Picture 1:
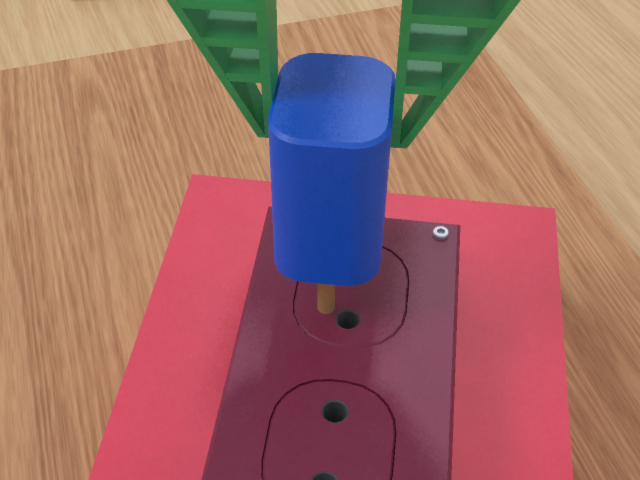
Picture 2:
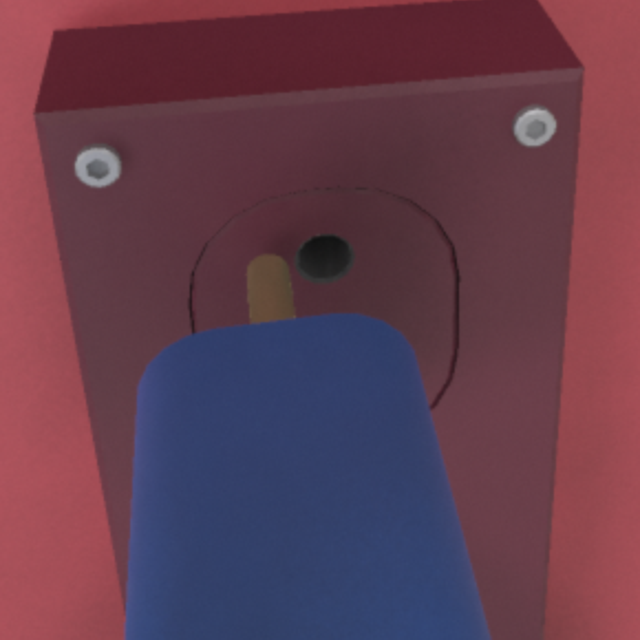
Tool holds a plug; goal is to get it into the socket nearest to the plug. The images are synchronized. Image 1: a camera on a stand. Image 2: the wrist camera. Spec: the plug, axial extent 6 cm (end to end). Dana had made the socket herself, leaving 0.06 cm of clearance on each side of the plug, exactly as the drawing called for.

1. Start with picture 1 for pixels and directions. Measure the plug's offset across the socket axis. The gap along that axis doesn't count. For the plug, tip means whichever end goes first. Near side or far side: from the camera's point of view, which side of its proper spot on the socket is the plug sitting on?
Far side

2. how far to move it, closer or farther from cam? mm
closer, 1.5 mm

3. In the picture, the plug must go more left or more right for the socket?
More right

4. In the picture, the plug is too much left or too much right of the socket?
Too much left

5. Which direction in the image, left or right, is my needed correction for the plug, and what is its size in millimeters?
Right, 5.9 mm
